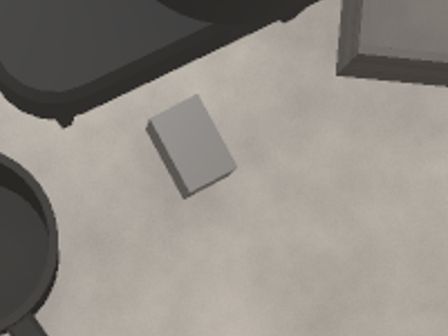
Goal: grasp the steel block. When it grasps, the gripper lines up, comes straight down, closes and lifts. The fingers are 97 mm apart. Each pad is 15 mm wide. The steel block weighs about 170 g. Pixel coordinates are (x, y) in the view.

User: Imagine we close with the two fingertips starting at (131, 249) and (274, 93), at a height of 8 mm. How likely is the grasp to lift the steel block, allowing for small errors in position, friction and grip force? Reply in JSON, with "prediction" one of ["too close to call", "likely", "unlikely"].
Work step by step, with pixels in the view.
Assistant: Way in: clear.
The fingers overlap it by 17 mm from their tips.
Width at the pads: 28 mm
Once gripped, the pads press on it about 5° from head-on.
Weight: about 170 g
Center of mass: (190, 147), 12 mm horizontally from the middle of where it's gripped
The pads can hold that.
Answer: {"prediction": "likely"}
